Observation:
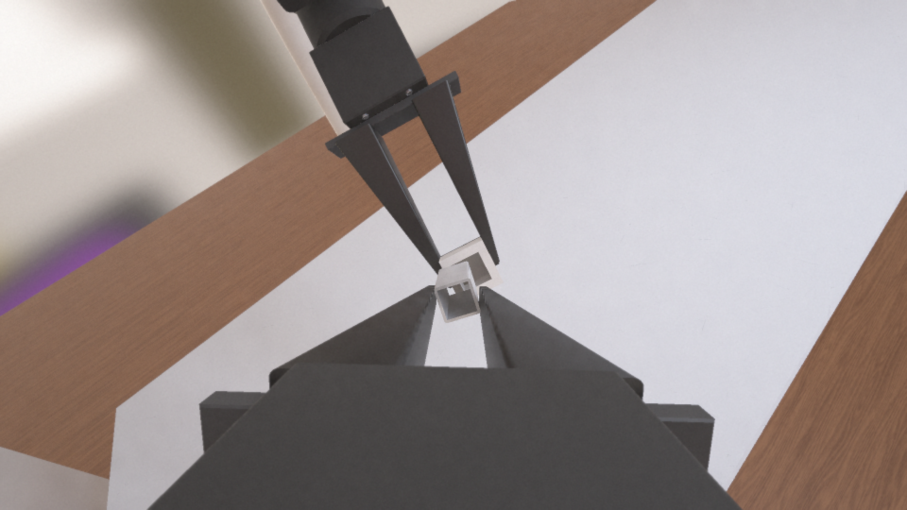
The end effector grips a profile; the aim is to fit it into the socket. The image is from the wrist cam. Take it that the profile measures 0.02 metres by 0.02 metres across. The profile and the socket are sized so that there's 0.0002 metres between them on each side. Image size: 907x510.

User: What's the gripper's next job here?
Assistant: Roll the profile 10° anticlockwise, as seen from its back end. Move the profile 9 mm to the right and 4 mm toward the top of the picture. Then guide it straight in.

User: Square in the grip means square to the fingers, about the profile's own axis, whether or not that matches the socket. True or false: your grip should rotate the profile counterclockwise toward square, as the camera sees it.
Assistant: False

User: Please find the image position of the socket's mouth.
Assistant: (471, 272)

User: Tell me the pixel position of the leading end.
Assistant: (457, 279)

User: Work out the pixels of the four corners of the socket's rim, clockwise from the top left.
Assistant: (450, 265), (478, 251), (492, 278), (464, 292)

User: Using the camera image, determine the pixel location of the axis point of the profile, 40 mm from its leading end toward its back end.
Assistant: (457, 296)

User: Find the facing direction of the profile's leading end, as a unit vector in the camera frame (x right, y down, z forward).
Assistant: [0.01, -0.16, 0.99]

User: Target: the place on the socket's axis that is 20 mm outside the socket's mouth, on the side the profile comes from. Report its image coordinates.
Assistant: (472, 279)

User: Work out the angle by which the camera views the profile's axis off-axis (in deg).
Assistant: 13°

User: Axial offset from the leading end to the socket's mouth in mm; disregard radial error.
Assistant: Unclear from nearly end-on: about 0 to 12 mm. A side view would help.

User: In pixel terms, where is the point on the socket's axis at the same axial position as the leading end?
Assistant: (471, 273)

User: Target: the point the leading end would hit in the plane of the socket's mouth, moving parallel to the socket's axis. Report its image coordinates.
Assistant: (457, 278)
